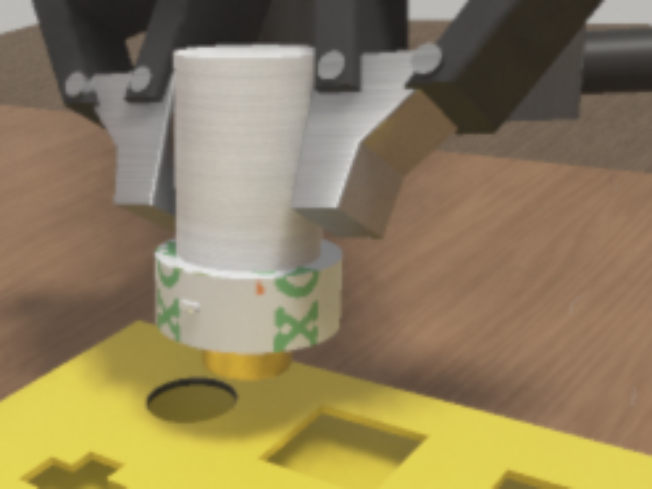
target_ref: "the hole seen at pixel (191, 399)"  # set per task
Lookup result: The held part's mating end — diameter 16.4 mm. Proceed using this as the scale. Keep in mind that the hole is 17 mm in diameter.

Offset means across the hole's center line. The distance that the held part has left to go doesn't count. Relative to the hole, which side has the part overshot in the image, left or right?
Right

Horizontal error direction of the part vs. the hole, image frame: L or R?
R

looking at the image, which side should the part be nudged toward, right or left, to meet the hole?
left

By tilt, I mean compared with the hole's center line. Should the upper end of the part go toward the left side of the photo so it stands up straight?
Yes

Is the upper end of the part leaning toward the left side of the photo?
No

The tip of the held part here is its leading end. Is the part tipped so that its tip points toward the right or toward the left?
Its tip points toward the left.

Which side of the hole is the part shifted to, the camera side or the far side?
The camera side, 4.3 mm.

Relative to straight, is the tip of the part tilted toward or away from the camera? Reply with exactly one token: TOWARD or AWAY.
TOWARD
